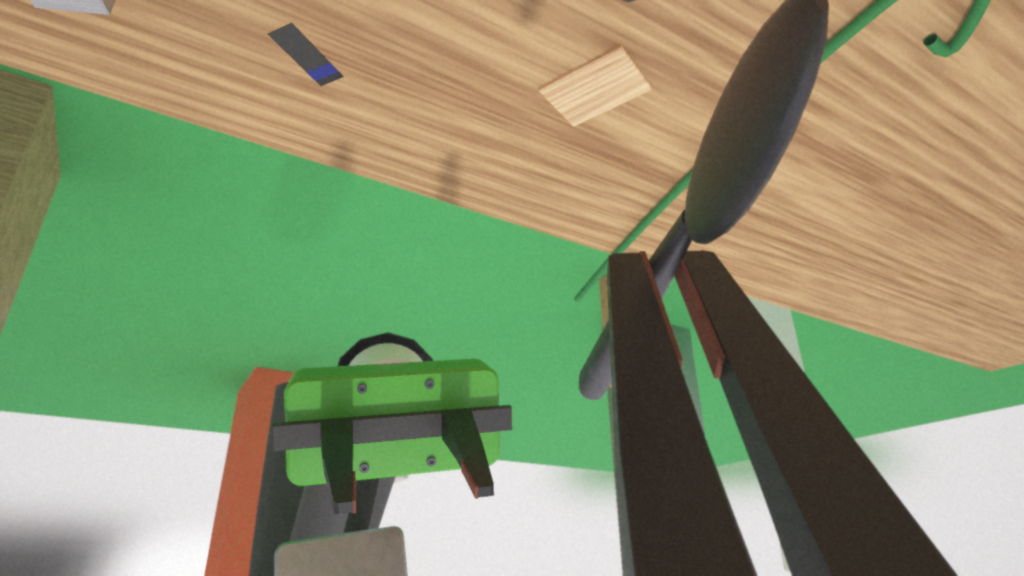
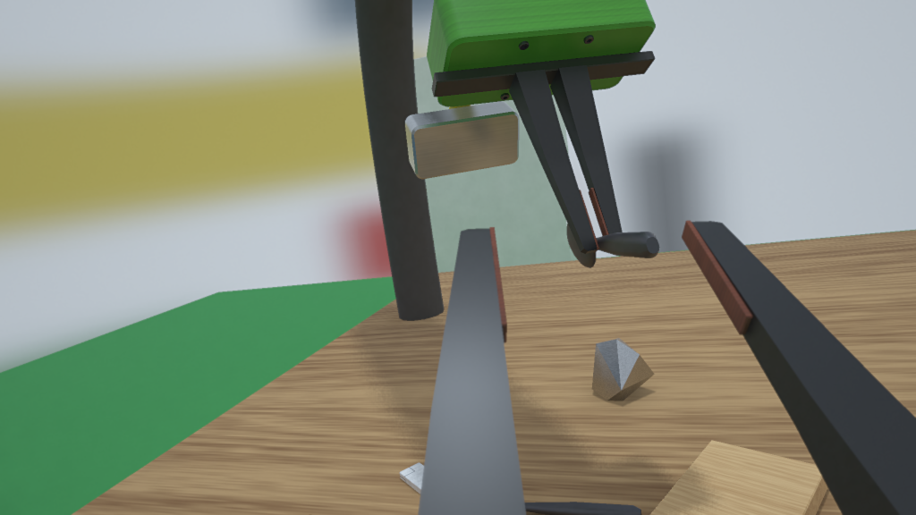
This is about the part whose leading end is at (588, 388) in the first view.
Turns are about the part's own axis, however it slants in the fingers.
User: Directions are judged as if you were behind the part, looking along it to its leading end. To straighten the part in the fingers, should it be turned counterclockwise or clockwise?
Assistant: Counterclockwise
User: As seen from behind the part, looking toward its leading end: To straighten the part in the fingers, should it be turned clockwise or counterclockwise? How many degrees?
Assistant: 9.9° counterclockwise
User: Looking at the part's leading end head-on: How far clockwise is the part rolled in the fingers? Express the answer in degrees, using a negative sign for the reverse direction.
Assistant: -9.9
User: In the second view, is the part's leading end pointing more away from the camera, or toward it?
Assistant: Toward
